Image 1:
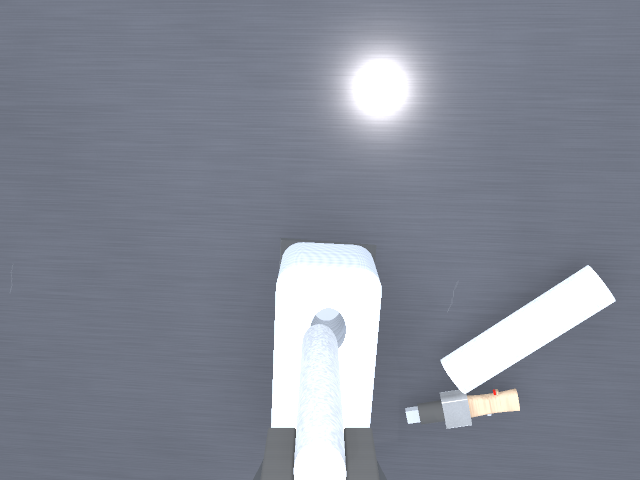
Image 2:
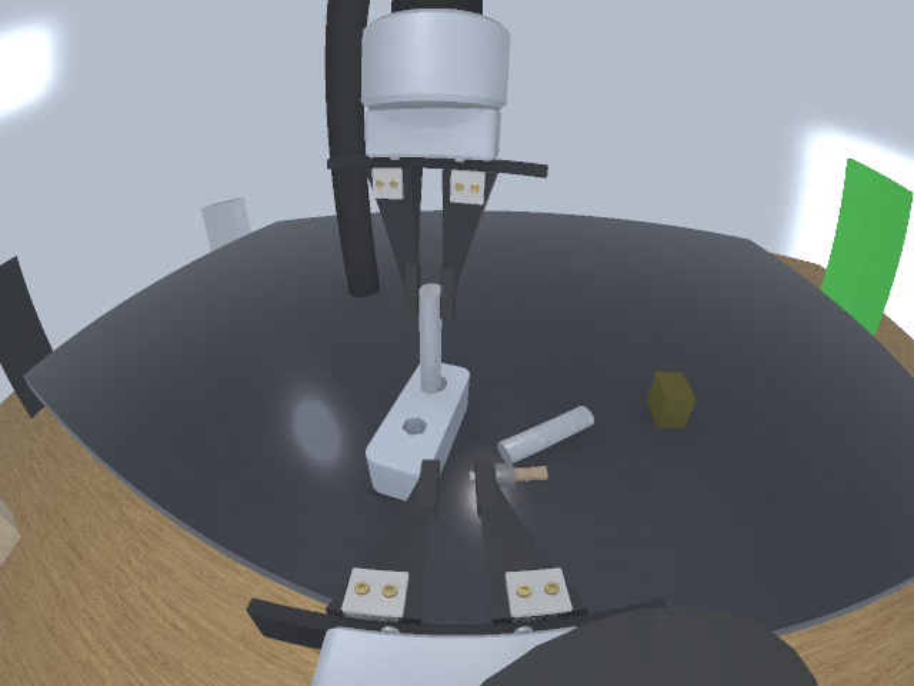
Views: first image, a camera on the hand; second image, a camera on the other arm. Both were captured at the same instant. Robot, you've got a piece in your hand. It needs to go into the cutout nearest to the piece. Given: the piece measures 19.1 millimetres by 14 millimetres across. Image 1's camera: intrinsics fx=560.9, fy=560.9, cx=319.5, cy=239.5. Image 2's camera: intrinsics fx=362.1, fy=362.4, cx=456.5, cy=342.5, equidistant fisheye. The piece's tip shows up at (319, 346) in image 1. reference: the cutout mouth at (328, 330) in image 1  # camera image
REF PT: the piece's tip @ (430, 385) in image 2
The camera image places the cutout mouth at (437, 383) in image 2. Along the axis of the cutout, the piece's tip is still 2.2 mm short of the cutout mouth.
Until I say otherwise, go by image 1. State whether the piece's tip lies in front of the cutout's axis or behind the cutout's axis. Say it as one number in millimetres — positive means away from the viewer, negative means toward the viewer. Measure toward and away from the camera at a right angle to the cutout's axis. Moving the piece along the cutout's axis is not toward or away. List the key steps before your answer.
Image 1: tip at (319, 346), cutout at (328, 330)
Image 2: tip at (430, 385), cutout at (437, 383)
Let g be the gap along the axis, d the offset away from image 1's camera, and s the offset to the right in image 1
s ≈ -3.3 mm
In image 1 it looks 6.0 mm out along the axis: 0.42 g + 0.91 d + 0.02 s = 6.0
In image 2 it looks -1.2 mm out along the axis: 0.77 g - 0.62 d - 0.16 s = -1.2
Solving: g = 2.3 mm, d = 5.6 mm
So: 5.6
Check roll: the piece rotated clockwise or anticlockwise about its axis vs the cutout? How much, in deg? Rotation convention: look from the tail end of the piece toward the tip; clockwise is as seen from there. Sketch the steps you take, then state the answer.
Across its tip, its midline runs from (302, 347) to (337, 345)
Matched to the cutout, that would run from (302, 345) to (337, 347)
So it's rolled about 7° anticlockwise
So: anticlockwise, 7 degrees
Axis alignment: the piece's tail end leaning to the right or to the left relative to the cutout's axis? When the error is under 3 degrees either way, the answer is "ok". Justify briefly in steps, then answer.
Tip at (319, 346)
50 mm back along its center line: (319, 419)
If it were straight, that would be at (319, 419)
The difference has a component of 0.0 px to the left
At about 3.24 px/mm, that's 0.0 / 3.24 = 0.0 mm
Its tail end leans asin(0.0 / 50) = 0° that way
So: ok
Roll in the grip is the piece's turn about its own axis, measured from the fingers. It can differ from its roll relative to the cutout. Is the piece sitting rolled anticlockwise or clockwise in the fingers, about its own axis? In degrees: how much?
anticlockwise, 4 degrees
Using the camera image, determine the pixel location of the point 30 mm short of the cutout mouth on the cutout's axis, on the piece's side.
(329, 367)
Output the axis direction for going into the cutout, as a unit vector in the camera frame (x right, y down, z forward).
[0.00, -0.27, 0.96]
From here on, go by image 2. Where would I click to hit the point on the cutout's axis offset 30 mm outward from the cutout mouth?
(437, 349)
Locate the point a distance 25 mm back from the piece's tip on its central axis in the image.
(430, 357)
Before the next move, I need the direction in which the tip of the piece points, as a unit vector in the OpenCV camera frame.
[-0.04, 0.84, 0.54]
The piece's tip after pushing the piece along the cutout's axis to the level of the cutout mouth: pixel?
(430, 387)
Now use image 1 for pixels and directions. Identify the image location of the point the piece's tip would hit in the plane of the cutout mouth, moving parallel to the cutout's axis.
(319, 343)
